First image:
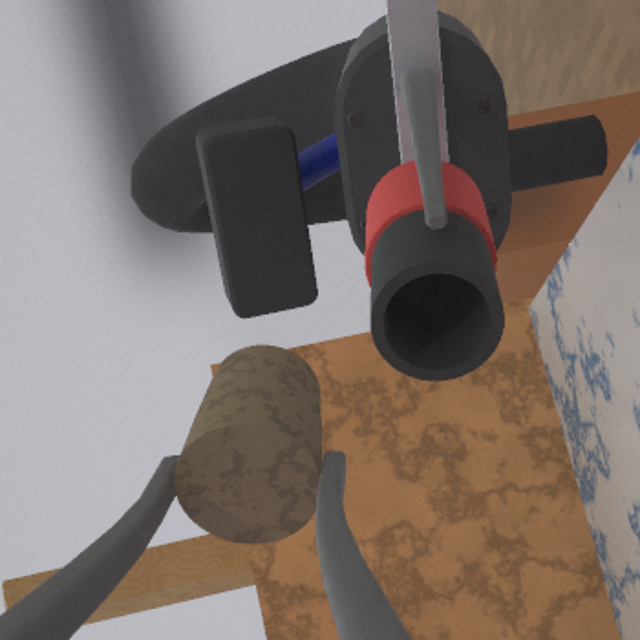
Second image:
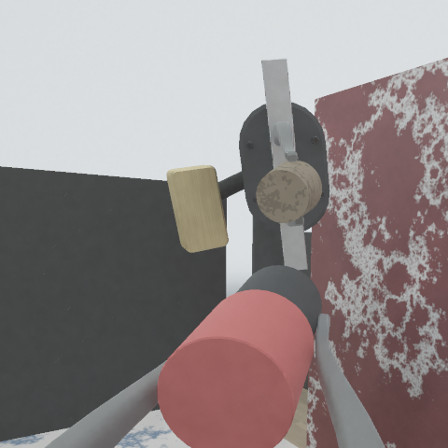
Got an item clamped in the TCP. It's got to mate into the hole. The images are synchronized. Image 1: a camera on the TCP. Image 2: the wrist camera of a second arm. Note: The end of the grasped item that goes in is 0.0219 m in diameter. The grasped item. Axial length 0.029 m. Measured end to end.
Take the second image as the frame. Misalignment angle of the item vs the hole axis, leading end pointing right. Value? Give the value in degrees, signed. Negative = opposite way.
0
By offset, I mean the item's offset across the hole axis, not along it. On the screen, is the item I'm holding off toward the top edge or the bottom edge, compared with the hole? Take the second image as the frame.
top
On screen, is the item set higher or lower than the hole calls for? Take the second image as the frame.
higher
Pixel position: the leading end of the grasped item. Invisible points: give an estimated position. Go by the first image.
x=266, y=392
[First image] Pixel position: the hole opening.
x=437, y=323
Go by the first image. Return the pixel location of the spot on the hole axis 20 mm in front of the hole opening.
x=442, y=370
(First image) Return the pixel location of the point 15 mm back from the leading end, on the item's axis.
x=257, y=438
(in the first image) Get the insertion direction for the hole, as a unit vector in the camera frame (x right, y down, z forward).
[0.00, -0.52, 0.85]
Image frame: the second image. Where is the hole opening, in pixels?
x=280, y=304
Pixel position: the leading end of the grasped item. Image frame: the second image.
x=282, y=196
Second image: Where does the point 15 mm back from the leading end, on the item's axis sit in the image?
x=289, y=191
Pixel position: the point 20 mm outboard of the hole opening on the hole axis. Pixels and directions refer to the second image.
x=291, y=286
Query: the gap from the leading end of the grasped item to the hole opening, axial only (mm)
28.9
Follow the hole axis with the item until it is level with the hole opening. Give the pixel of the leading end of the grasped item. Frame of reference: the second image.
x=264, y=209
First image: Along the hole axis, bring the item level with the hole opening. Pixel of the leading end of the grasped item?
x=280, y=321
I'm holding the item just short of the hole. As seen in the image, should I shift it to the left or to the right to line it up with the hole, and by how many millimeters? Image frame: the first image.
To the right, 32.7 mm
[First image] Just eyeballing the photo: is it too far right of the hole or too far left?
It's too far left.
